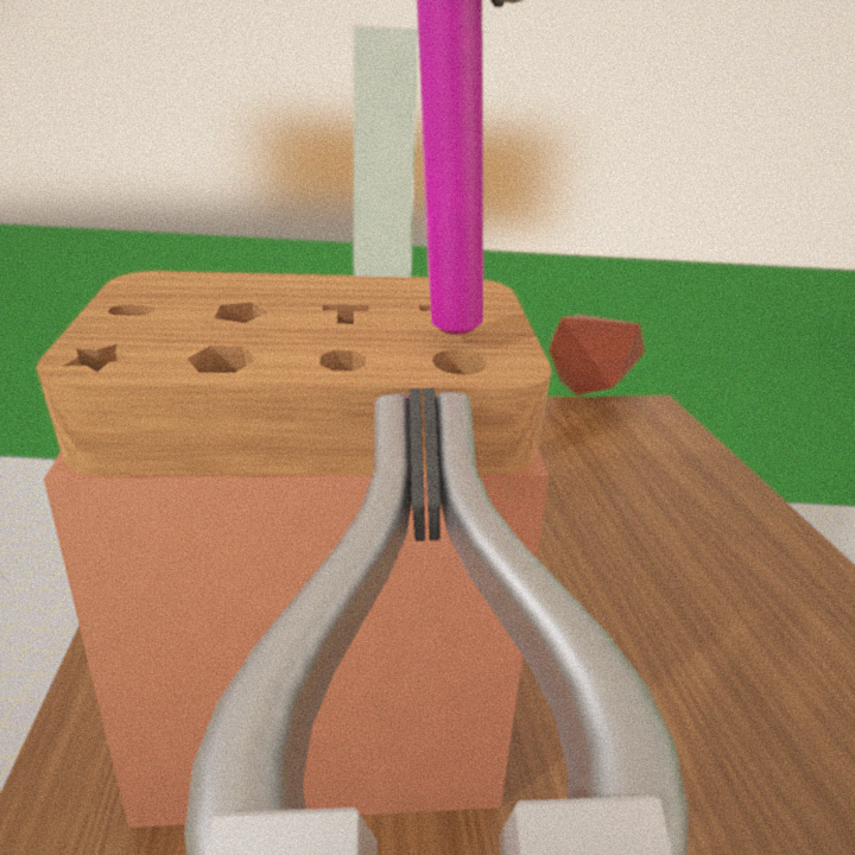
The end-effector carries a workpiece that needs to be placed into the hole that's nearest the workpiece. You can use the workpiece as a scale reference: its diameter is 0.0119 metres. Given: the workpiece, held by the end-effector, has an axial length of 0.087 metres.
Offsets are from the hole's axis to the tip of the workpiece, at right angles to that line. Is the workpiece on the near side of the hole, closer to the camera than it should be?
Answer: No

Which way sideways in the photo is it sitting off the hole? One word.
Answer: left

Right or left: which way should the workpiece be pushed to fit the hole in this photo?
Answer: It should be pushed to the right.

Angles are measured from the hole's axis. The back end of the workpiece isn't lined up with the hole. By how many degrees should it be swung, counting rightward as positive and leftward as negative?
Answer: +5.8°

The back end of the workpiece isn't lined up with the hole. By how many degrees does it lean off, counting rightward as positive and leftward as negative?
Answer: -5.8°
